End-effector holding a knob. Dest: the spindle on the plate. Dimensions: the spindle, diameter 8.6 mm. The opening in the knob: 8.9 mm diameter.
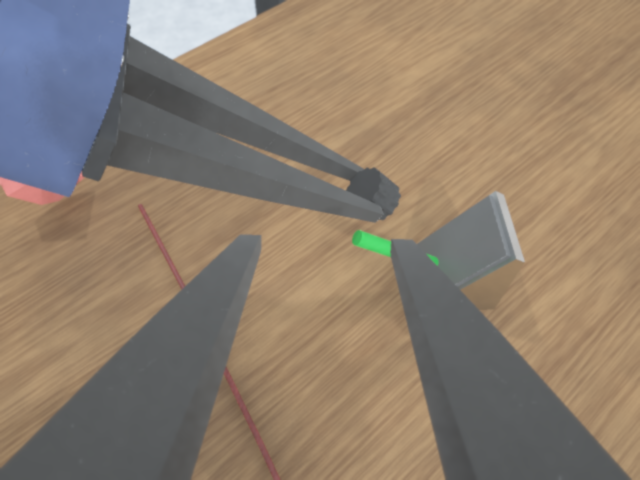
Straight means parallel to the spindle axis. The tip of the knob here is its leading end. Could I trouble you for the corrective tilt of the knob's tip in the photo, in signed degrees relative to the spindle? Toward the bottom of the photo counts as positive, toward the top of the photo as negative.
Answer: -11°
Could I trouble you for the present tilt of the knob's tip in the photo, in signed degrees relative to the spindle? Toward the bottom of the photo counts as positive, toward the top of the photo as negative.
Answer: +11°
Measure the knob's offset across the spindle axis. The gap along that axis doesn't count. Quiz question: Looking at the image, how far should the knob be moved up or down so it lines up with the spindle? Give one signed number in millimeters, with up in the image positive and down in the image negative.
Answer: -21.8 mm
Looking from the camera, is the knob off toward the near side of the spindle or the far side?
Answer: Near side
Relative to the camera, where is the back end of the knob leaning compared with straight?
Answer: Toward the camera
